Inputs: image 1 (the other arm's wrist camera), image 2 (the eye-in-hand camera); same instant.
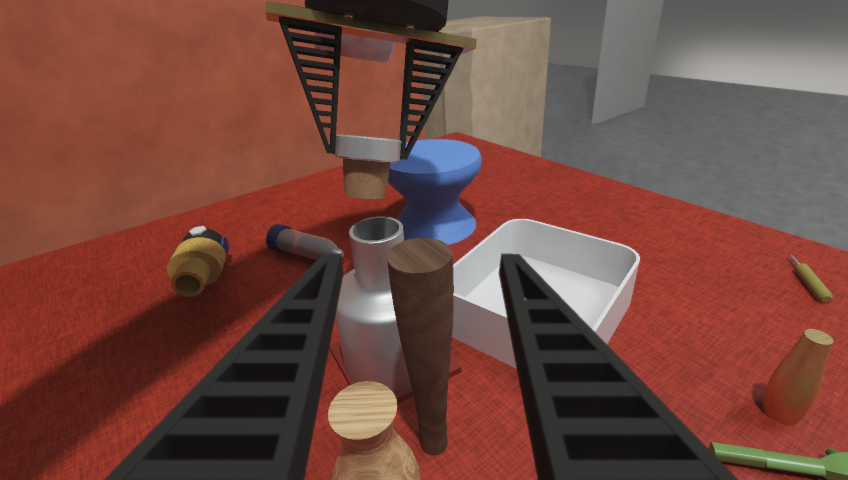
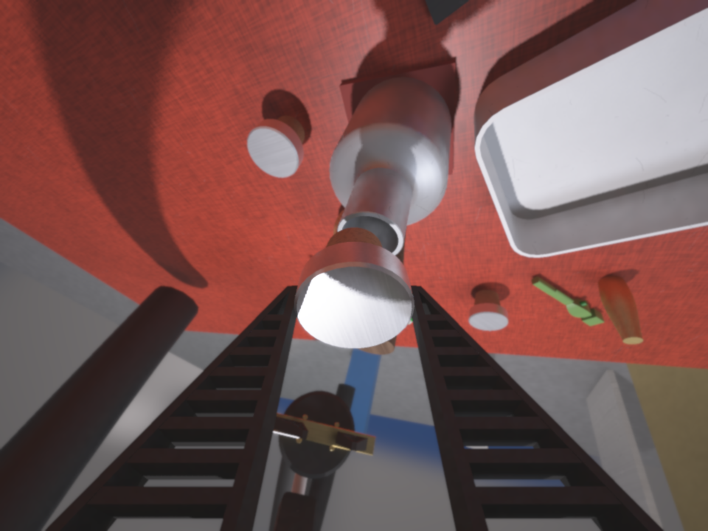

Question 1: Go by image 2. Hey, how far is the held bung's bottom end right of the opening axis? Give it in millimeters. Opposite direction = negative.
-4.8

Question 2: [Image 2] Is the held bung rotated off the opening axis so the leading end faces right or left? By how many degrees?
Left, 10°

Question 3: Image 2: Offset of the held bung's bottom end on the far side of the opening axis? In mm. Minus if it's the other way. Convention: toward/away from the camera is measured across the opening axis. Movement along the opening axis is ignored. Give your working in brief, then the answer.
Image 2: leading end at [354, 252], opening at [369, 238]
Image 1: leading end at [364, 196], opening at [375, 228]
Let g be the gap along the axis, d the offset away from image 2's camera, and s the offset to the right in image 2
s ≈ -4.8 mm
In image 2 it looks 7.5 mm out along the axis: 0.73 g + 0.69 d + 0.02 s = 7.5
In image 1 it looks 20.5 mm out along the axis: 0.88 g - 0.48 d - 0.03 s = 20.5
Solving: g = 18.5 mm, d = -8.5 mm
Answer: -8.5

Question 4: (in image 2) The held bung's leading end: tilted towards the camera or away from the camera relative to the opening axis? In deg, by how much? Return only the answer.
Away, 18°
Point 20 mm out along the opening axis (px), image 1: [372, 199]
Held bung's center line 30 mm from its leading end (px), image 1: [367, 146]
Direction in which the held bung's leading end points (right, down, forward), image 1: [-0.09, 0.98, 0.19]
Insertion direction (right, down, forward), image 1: [0.06, 0.87, 0.49]
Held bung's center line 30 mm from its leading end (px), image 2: [354, 301]
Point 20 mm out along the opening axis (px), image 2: [360, 269]
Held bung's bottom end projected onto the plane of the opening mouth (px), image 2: [363, 223]
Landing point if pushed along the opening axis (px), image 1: [368, 222]

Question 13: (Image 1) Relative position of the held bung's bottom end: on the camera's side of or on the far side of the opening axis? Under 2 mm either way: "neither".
Far side

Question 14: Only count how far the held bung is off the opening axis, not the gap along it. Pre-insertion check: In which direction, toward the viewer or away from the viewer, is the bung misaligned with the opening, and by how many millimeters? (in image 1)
Away from the viewer, 8.9 mm

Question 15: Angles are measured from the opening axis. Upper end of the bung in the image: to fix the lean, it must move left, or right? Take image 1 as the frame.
left

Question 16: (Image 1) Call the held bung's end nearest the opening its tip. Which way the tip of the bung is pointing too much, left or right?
It points too much to the left.
